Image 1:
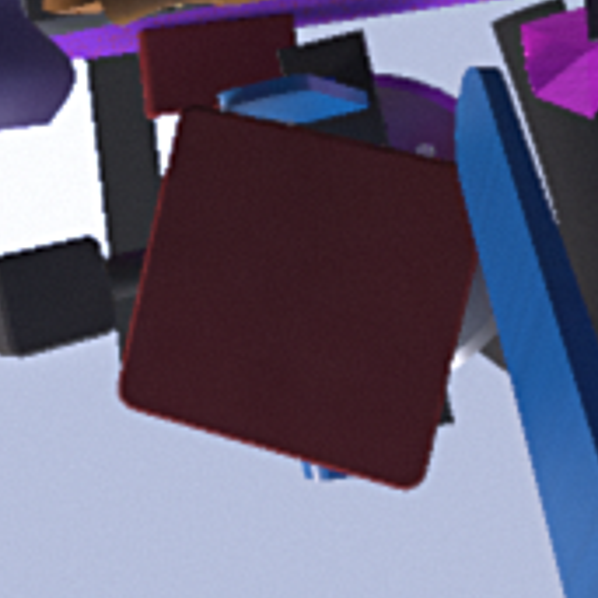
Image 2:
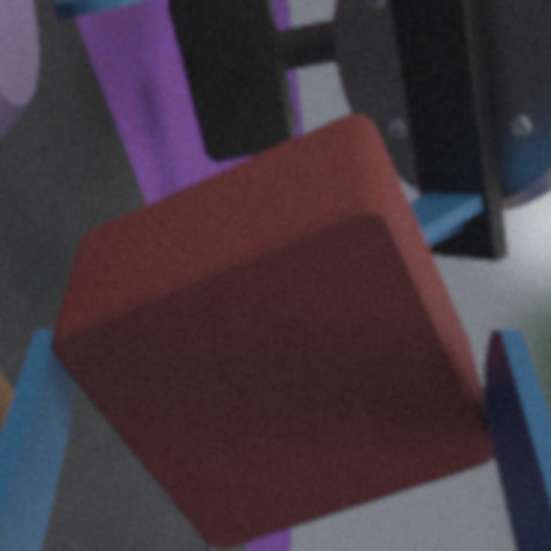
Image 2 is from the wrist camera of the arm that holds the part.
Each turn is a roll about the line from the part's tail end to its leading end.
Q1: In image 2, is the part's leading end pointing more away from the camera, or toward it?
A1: away
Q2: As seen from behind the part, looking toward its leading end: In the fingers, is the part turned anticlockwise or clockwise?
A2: anticlockwise
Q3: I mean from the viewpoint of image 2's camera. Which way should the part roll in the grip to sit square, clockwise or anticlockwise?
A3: clockwise
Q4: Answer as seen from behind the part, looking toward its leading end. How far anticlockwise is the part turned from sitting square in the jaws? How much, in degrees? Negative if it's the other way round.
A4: 26
